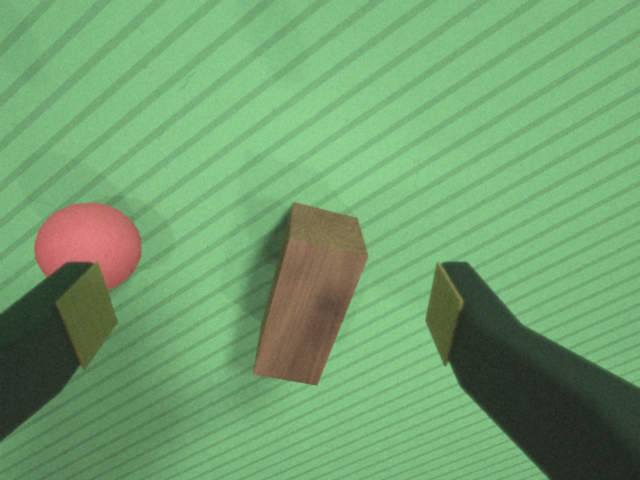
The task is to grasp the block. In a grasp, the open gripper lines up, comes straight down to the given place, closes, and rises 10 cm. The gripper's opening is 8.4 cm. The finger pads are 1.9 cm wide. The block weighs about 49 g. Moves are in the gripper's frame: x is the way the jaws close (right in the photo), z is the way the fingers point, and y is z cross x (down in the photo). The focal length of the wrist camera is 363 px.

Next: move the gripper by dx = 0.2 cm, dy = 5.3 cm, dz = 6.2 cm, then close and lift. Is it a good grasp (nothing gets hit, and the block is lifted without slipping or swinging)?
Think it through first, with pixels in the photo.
Open fingertips: [204, 304] and [379, 303]
Their height above the table: 1.5 cm
Way in: clear.
The fingers overlap it by 2.1 cm from their tips.
Width at the pads: 3.6 cm
Once gripped, the pads press on it head-on.
Weight: about 49 g
Center of mass: [305, 295], 0.7 cm horizontally from the middle of where it's gripped
The pads can hold that.
Answer: Yes
